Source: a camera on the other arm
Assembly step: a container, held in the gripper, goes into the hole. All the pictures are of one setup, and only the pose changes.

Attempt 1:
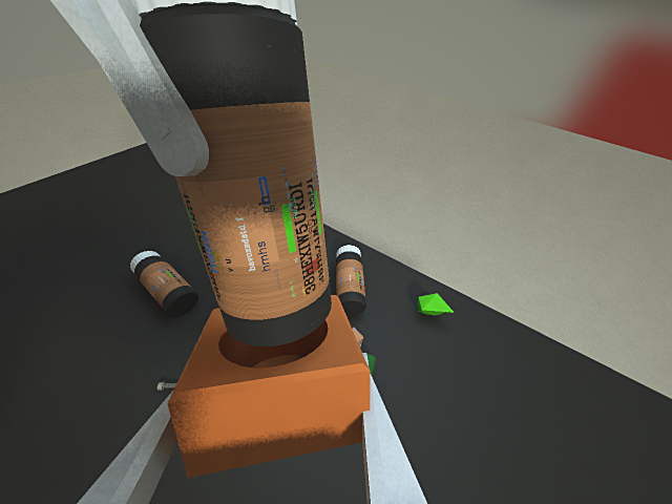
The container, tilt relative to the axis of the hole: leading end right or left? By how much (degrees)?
Right, 4.8°
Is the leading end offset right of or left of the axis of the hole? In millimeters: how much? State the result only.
Right, 2.8 mm
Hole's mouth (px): (275, 331)

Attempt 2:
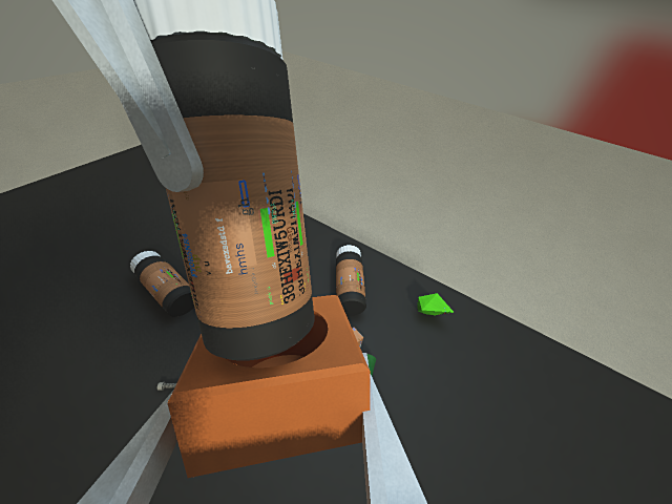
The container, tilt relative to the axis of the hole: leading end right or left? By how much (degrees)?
Right, 1.9°
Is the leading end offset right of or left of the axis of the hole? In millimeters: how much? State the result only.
Left, 4.6 mm
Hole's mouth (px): (275, 331)

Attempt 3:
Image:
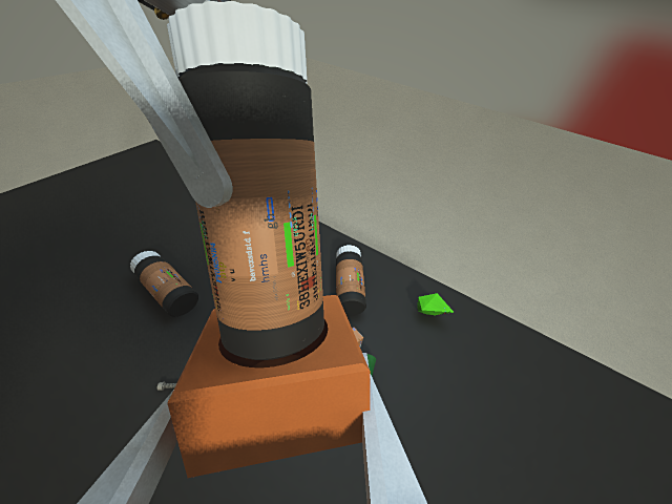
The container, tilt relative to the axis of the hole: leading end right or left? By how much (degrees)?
0.0°
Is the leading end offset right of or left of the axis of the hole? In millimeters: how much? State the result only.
0.0 mm
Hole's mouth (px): (275, 331)

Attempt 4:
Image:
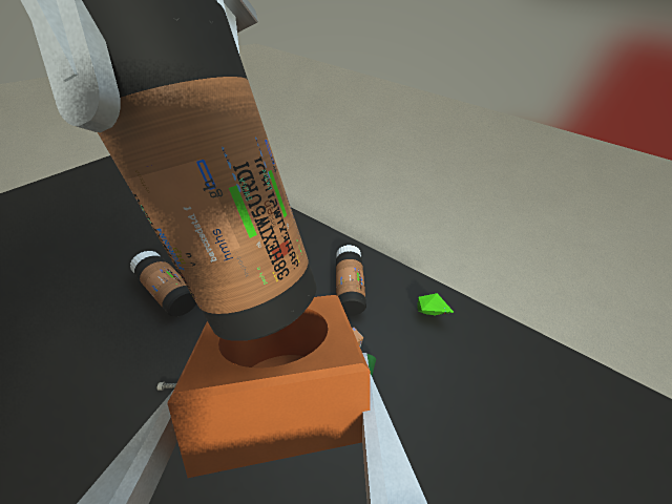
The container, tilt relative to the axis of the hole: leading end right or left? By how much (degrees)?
Right, 13.9°
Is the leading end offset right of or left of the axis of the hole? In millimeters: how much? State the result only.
Left, 1.8 mm
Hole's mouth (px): (275, 331)

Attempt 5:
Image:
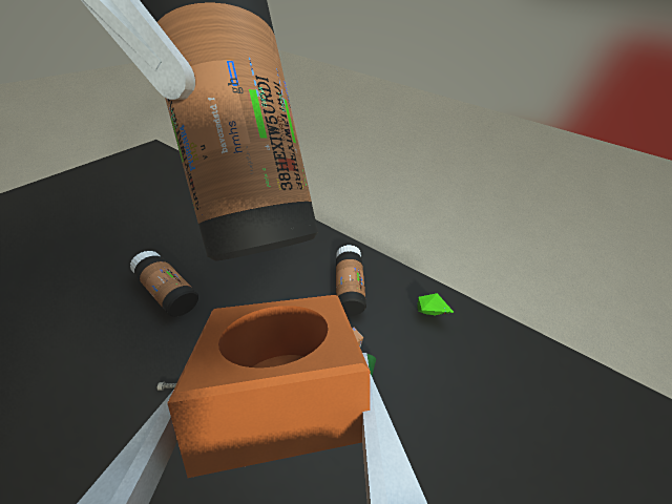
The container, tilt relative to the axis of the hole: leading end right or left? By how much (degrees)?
Right, 6.7°
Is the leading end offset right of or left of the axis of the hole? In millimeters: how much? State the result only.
Right, 0.4 mm
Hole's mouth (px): (275, 331)

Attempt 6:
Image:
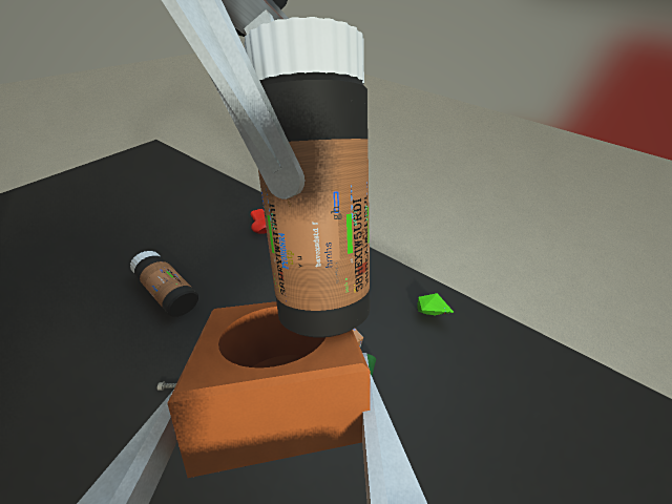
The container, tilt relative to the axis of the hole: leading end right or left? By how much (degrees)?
Right, 1.1°
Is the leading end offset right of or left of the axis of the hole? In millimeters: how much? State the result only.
Right, 20.4 mm
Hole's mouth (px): (275, 331)

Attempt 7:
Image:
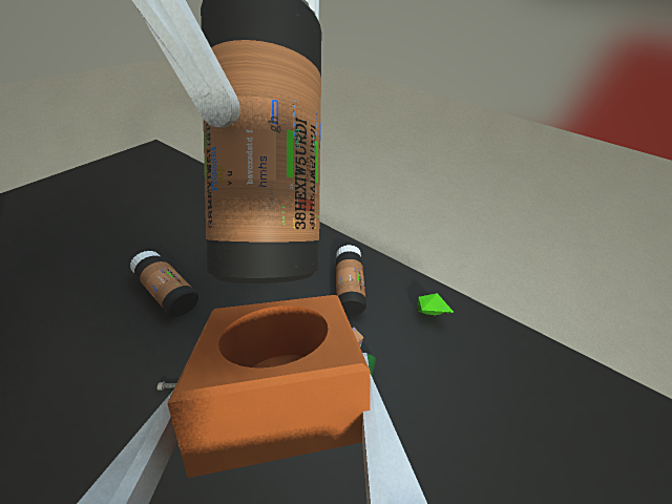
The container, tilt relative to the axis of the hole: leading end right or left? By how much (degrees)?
Left, 6.3°
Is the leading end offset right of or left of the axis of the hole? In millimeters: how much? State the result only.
Left, 1.0 mm
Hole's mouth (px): (275, 331)

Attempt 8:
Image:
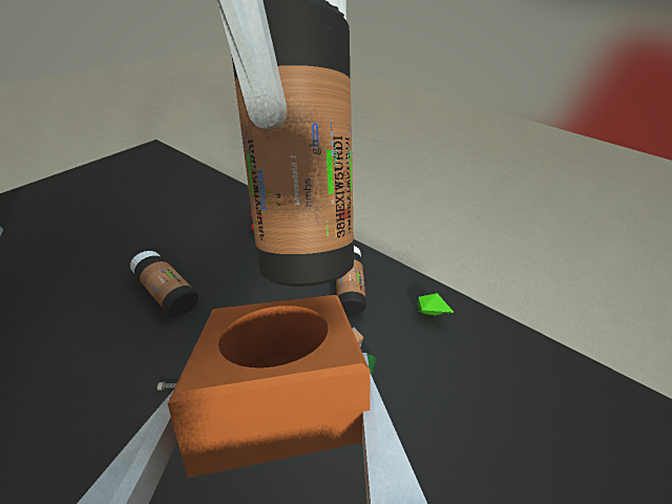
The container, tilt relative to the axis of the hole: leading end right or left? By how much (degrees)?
0.0°
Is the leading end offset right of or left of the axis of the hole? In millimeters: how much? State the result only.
Right, 15.0 mm
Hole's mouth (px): (275, 331)
